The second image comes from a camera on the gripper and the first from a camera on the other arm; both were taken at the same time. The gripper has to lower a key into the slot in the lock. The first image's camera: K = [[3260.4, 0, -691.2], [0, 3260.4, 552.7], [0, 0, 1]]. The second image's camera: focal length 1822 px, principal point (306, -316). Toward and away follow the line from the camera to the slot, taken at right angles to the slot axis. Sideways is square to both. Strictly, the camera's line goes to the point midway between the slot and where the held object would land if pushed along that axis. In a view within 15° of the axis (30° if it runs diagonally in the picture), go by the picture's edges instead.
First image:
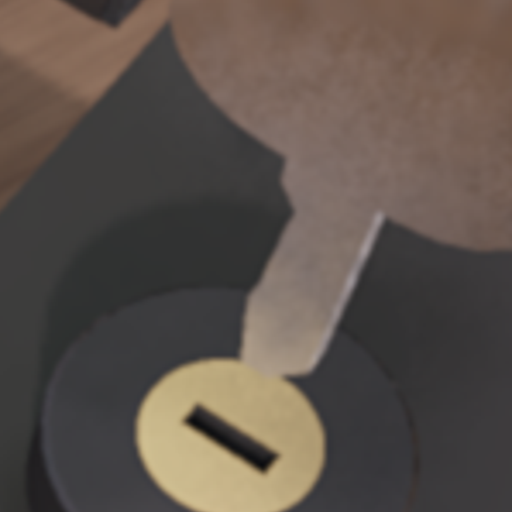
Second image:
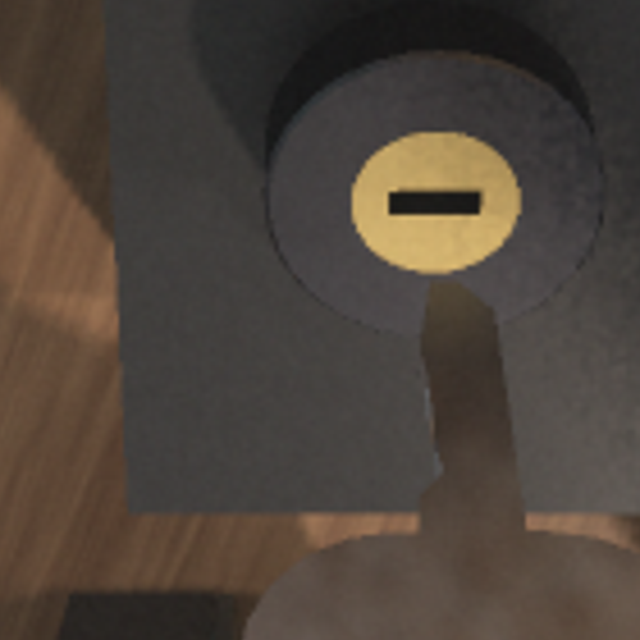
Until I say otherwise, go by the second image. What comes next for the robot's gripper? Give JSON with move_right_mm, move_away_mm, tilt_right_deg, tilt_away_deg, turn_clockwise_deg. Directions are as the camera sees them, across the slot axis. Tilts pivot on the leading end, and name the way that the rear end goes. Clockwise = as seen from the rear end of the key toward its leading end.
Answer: {"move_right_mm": 0.1, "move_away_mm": 0.1, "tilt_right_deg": 0, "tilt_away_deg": 0, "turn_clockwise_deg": 0}
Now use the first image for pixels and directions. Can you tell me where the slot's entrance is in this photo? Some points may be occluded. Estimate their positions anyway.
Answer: (230, 438)
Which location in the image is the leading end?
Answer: (261, 360)
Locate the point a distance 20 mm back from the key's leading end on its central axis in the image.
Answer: (333, 187)
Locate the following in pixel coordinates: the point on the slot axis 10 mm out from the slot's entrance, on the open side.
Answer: (262, 362)
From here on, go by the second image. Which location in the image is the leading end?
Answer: (443, 292)
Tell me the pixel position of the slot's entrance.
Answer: (435, 202)
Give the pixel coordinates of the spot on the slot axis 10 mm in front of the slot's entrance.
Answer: (445, 292)
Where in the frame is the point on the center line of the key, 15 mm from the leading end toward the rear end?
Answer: (461, 456)
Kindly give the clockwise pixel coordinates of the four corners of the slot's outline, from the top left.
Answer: (389, 190), (481, 190), (480, 214), (389, 215)
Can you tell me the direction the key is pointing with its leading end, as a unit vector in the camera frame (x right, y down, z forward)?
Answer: [0.00, -0.35, 0.94]
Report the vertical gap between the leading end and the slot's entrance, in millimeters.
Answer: 10.1
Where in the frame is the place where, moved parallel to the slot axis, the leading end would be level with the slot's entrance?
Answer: (433, 201)
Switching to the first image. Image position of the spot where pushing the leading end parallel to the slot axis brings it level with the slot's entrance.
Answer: (230, 437)
